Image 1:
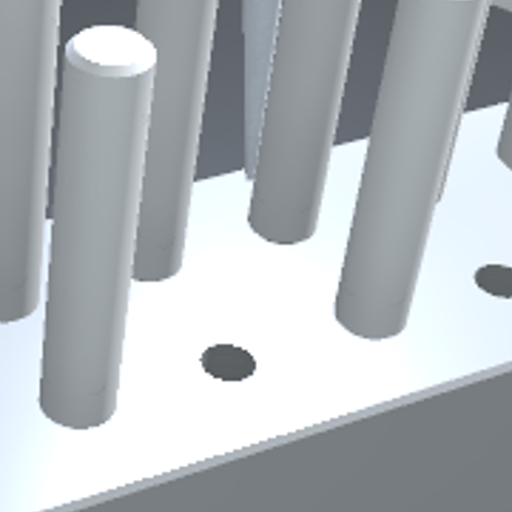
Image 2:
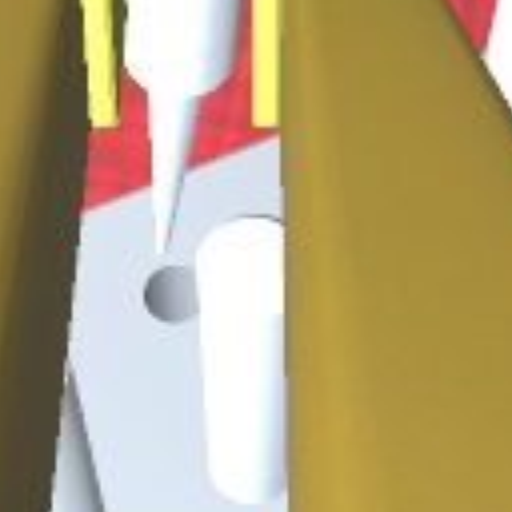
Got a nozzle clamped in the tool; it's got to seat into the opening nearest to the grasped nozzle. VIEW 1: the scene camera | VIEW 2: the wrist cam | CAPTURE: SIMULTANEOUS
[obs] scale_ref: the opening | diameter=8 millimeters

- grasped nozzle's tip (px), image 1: [249, 178]
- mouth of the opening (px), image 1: [228, 362]
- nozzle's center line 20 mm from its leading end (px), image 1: [258, 53]
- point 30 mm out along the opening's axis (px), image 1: [256, 189]
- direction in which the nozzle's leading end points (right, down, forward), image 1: [0.04, 0.74, 0.67]
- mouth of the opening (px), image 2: [175, 293]
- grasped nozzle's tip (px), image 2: [162, 249]
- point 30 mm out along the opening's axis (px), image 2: [165, 184]
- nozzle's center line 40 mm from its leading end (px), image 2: [179, 47]
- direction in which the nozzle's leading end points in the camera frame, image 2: [-0.08, 0.62, 0.78]
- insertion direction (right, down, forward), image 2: [0.00, 0.58, 0.81]
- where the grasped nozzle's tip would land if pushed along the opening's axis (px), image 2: [171, 343]
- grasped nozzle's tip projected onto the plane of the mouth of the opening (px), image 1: [225, 331]
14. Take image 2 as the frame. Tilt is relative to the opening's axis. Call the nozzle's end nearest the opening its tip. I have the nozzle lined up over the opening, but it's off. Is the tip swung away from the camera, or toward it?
Toward the camera.
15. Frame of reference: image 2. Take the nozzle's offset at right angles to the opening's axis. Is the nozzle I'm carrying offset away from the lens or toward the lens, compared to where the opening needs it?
It's offset toward the lens.
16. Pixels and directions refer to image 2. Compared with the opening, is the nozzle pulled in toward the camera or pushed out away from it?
Pulled in
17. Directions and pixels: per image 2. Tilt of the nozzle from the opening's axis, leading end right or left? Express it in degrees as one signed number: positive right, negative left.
-5
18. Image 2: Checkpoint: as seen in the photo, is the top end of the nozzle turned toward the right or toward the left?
right
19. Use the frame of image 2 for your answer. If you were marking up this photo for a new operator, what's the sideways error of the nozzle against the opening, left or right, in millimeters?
Left, 1 mm
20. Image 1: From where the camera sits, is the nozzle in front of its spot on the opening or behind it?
behind
